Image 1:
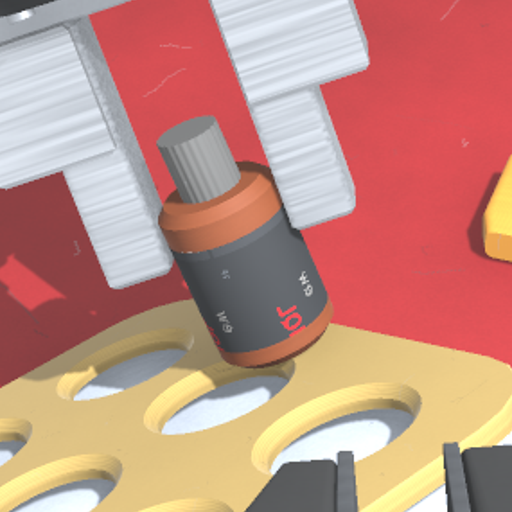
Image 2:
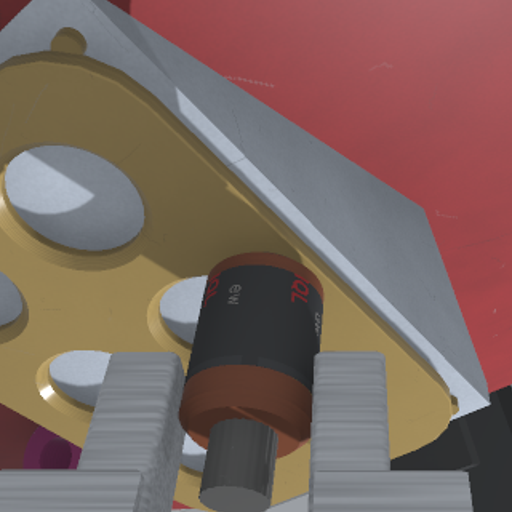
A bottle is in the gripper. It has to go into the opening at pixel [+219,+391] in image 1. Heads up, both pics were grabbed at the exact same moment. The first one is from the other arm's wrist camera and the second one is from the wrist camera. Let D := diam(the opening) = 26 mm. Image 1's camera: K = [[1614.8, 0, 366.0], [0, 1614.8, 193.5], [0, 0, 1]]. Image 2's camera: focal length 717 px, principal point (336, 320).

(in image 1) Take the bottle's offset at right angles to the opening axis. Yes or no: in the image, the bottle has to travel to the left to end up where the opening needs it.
Yes
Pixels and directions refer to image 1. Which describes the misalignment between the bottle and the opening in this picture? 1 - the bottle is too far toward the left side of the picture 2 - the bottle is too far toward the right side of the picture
2
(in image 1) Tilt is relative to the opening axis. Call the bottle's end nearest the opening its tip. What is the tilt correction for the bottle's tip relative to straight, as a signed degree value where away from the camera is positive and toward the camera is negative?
-5°
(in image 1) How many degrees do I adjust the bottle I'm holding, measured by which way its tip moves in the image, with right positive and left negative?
-3°
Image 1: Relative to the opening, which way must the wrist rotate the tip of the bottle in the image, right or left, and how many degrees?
Left, 3 degrees
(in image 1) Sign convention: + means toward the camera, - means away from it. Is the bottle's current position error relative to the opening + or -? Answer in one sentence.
The error is -.
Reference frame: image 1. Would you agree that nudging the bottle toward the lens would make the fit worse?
No
